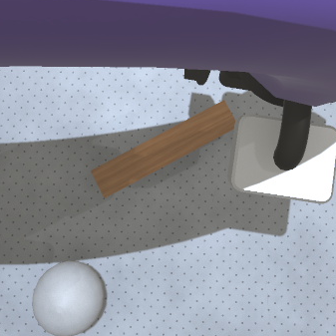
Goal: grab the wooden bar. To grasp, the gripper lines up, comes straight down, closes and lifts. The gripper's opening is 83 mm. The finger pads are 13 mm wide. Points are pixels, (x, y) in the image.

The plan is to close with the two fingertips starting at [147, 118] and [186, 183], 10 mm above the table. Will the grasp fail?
No
